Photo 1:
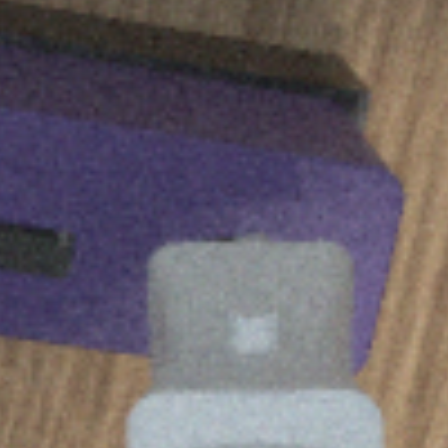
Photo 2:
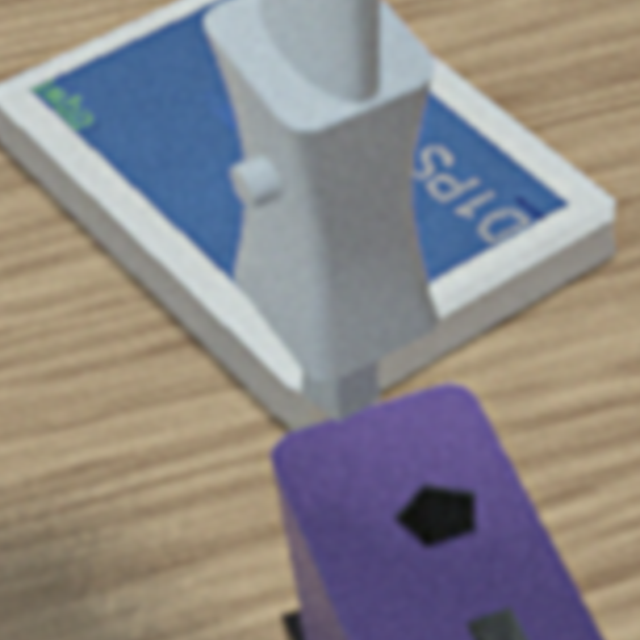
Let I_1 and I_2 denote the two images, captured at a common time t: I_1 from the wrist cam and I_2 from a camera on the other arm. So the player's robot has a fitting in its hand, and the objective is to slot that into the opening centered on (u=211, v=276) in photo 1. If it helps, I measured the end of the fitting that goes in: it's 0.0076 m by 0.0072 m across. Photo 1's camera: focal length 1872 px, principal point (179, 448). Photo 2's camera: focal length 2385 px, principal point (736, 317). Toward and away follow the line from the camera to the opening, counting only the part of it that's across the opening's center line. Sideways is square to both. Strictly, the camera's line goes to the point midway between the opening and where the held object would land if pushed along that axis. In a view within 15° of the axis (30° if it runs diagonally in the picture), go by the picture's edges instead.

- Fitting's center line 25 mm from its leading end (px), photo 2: (331, 222)
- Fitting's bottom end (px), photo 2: (342, 392)

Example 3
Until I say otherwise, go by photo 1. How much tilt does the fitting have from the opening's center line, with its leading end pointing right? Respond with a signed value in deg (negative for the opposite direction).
7
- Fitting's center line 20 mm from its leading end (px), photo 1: (251, 346)
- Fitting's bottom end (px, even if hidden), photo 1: (249, 268)
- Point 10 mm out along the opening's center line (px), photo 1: (222, 307)
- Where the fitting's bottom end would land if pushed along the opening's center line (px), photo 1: (220, 199)
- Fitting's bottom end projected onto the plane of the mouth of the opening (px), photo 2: (366, 543)
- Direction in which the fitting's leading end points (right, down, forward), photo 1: [0.03, -0.40, 0.91]

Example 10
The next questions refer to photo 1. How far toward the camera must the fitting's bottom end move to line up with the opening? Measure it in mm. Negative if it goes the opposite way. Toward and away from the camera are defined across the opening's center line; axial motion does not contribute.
-7.5
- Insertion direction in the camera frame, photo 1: [-0.09, -0.39, 0.92]
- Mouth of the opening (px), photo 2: (438, 514)

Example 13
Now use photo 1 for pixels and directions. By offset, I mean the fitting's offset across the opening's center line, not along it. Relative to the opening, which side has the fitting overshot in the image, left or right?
Right

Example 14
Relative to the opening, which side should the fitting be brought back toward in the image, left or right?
Left

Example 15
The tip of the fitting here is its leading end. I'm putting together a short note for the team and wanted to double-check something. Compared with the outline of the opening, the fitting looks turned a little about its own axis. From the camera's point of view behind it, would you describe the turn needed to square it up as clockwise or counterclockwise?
Clockwise

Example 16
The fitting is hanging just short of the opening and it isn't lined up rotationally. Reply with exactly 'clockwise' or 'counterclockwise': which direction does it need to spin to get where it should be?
clockwise

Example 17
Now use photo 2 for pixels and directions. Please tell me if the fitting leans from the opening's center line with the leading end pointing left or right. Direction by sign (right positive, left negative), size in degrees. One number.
-3
